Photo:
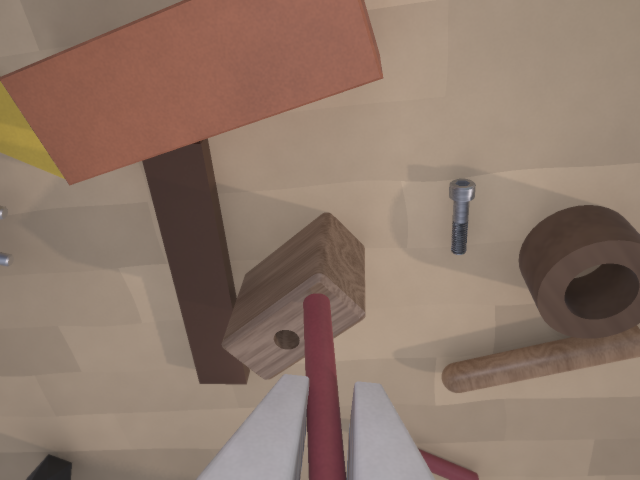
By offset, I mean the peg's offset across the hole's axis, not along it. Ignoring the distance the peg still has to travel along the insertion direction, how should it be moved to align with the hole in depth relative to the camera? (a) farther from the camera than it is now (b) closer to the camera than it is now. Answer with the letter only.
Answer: a
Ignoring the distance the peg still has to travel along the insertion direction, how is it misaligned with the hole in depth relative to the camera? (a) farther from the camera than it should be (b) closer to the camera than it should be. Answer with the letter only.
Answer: b
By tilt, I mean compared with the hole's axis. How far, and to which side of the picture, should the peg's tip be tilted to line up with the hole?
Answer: 7.6° to the right
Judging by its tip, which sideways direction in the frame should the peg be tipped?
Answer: Right
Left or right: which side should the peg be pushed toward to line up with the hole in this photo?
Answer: left
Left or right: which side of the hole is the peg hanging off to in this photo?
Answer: right
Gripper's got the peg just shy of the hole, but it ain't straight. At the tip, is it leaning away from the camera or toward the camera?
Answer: Toward
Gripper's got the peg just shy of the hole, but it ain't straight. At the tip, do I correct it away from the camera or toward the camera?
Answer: Away
